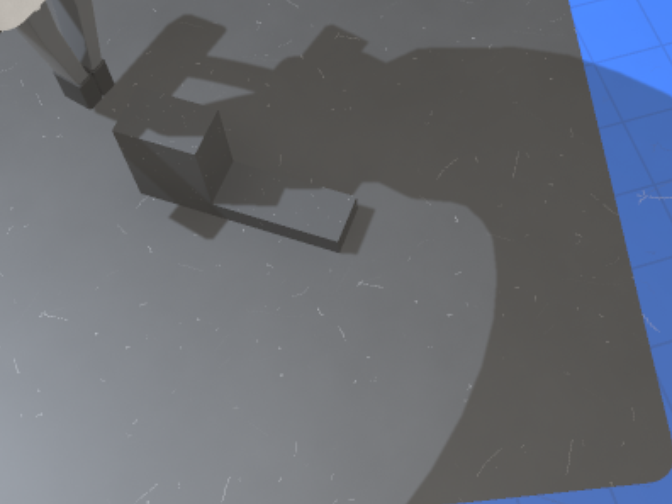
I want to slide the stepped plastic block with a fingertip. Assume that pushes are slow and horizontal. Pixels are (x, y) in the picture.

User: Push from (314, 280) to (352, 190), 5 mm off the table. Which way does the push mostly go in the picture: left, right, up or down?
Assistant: up

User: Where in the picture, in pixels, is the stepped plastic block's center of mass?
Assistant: (205, 166)

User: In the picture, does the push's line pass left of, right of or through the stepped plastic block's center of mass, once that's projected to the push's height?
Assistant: Right of it

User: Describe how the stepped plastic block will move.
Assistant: It slides, and turns counterclockwise by about 30° (seen from above).
